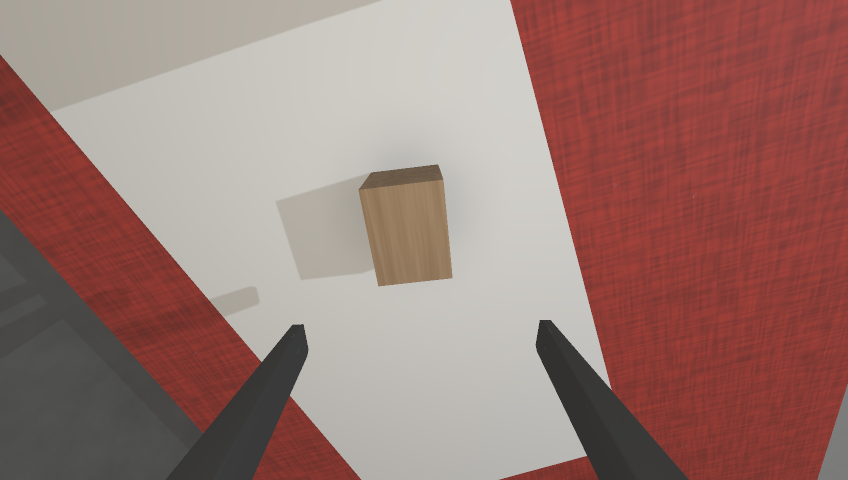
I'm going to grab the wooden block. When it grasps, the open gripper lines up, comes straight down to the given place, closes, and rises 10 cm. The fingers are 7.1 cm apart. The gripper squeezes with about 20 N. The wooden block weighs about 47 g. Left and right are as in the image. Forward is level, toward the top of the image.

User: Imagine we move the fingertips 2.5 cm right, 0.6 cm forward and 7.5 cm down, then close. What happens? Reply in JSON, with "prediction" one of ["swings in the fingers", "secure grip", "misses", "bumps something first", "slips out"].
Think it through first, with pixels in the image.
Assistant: Open fingertips: (401, 228) and (536, 226)
Their height above the table: 2.6 cm
Way in: a finger hits the wooden block at (397, 248).
Answer: {"prediction": "bumps something first"}

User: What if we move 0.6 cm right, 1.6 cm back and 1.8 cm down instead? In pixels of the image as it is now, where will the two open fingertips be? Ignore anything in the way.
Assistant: (343, 337) and (529, 334)

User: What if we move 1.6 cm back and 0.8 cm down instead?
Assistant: (320, 357) and (522, 353)

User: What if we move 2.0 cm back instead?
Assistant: (316, 384) and (529, 380)

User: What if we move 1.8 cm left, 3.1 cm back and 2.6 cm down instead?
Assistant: (294, 354) and (463, 351)

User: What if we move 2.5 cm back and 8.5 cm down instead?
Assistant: (360, 271) and (480, 269)

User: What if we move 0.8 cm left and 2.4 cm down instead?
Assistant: (306, 294) and (495, 291)

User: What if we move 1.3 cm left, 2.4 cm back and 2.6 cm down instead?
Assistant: (305, 340) and (476, 336)
